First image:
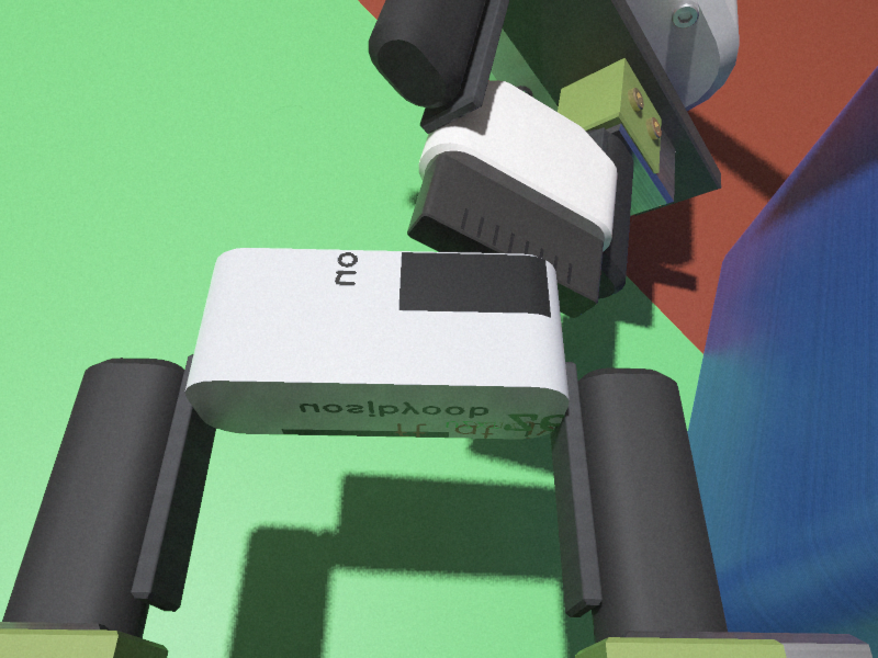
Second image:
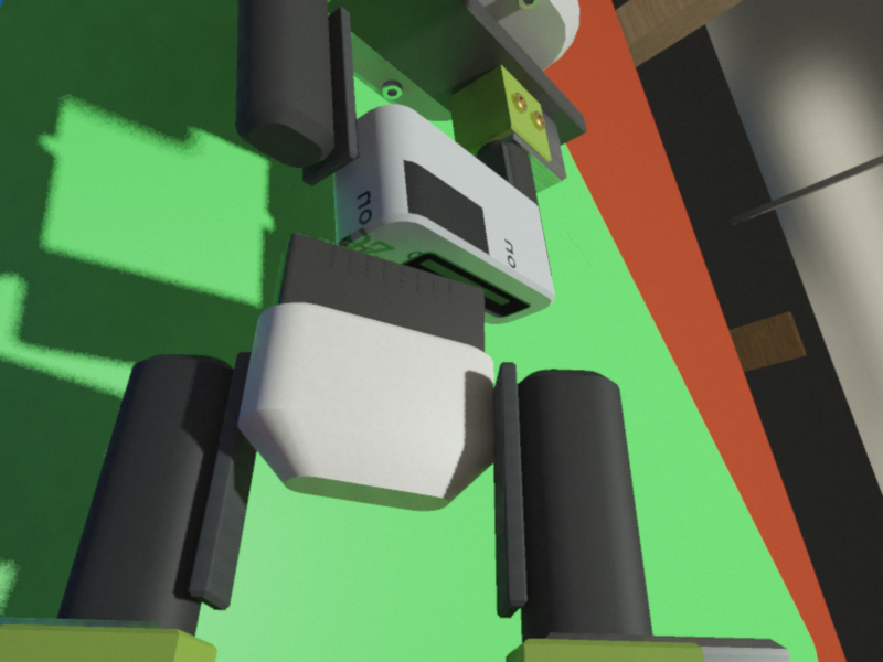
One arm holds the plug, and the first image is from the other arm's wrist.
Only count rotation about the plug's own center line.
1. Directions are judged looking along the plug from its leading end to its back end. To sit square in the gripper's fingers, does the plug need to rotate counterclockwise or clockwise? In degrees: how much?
clockwise, 23 degrees
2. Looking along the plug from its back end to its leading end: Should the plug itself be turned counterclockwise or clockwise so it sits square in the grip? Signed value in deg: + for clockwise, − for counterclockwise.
-23
